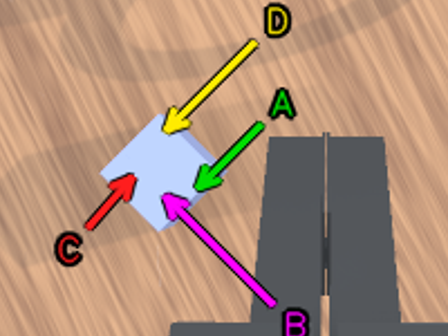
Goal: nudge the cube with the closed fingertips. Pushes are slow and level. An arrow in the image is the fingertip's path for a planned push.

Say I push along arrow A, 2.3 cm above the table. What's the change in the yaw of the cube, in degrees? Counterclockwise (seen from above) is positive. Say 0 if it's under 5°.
-52
